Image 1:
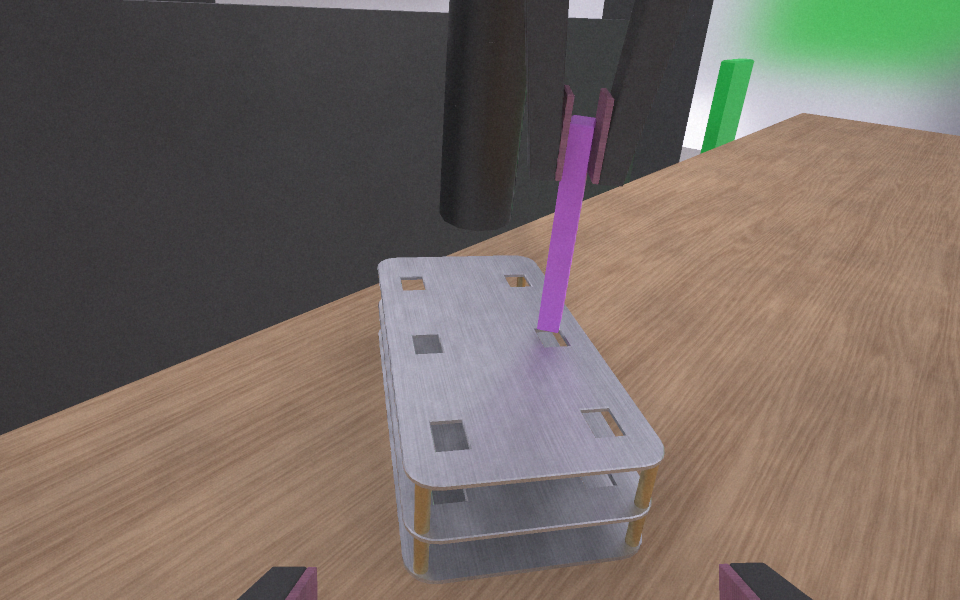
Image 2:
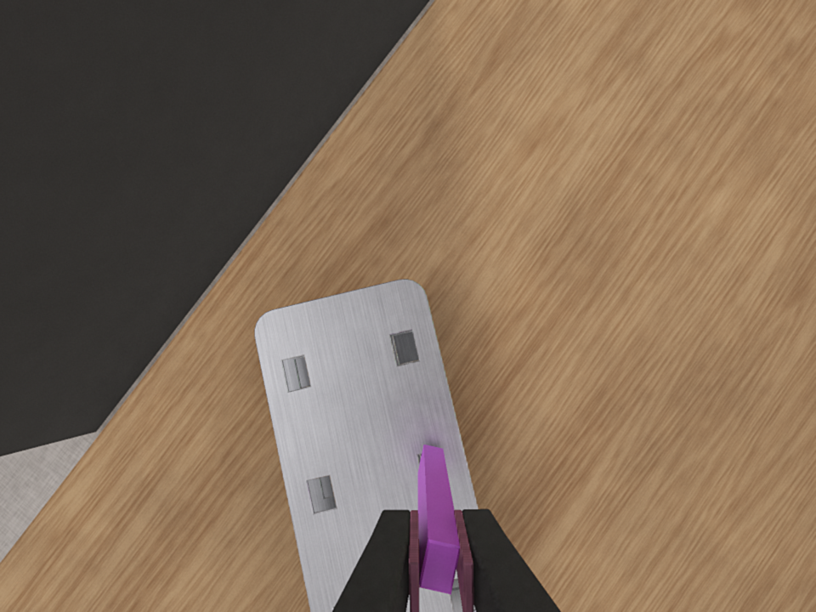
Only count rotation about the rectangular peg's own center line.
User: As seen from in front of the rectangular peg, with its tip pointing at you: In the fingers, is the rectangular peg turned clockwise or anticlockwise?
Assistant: Anticlockwise

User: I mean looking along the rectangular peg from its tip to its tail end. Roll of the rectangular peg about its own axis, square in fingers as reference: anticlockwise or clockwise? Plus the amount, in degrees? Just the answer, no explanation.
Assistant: Anticlockwise, 12.7 deg

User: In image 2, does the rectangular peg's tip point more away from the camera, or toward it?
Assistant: Away
